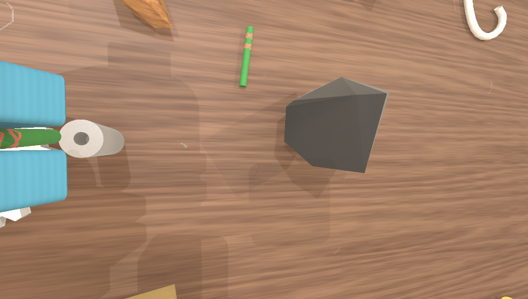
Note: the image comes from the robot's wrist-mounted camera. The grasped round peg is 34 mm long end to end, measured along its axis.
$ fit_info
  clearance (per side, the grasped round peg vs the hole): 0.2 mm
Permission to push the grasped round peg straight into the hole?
Not yet. Tilt the grasped round peg's tail end 3° toward the top of the picture, pivoting on its tip. Move the grasped round peg 3 mm toward the viewer. Then slide it straight in.
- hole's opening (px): (81, 138)
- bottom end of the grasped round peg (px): (52, 136)
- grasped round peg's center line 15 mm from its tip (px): (24, 137)
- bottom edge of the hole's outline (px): (80, 145)
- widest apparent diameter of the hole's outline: 16 px
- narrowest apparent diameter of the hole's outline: 13 px
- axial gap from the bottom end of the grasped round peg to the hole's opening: 13 mm
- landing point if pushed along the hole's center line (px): (69, 138)
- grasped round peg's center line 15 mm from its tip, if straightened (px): (24, 133)
